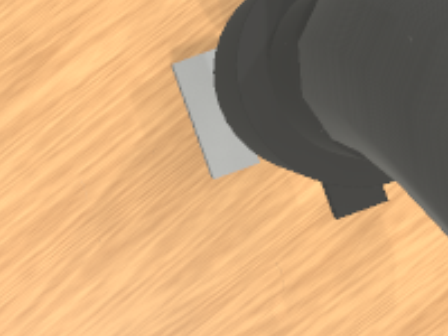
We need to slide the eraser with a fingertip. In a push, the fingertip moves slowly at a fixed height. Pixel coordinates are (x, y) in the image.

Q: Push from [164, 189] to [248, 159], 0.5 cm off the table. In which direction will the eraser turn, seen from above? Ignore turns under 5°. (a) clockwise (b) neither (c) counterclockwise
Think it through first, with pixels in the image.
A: In the image, it goes mostly right.
The center of mass is at [214, 113].
The push's line passes below the center of mass.
Pushing right, below the center of mass, turns it counterclockwise.
Answer: c
